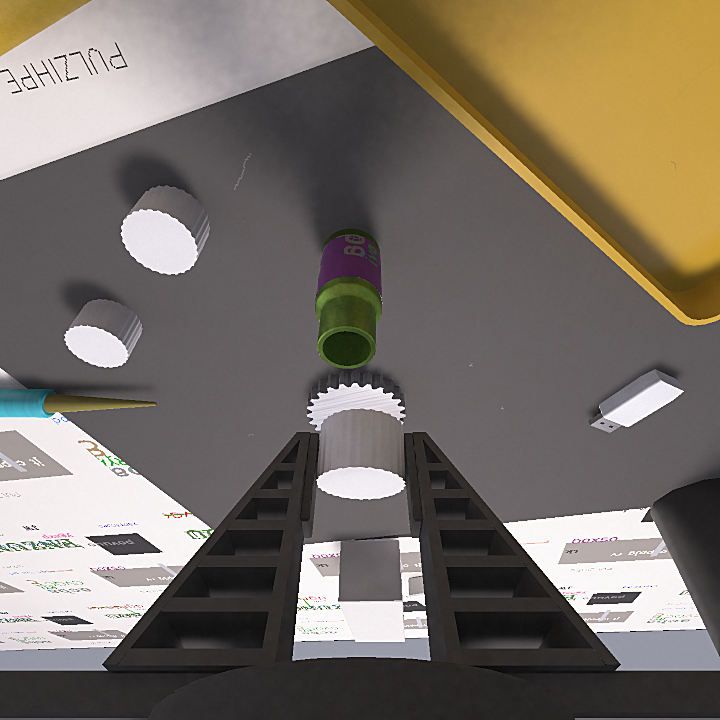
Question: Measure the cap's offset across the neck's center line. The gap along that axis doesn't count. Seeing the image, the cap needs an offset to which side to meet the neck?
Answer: The left
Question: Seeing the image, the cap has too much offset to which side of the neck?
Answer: The right
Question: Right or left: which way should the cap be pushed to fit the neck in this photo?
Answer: It should be pushed to the left.
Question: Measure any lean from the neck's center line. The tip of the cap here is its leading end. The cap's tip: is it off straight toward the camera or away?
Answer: Toward, by 8°.
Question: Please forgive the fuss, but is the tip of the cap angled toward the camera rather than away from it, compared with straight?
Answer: Yes
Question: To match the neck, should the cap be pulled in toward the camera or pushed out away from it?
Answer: Pulled in
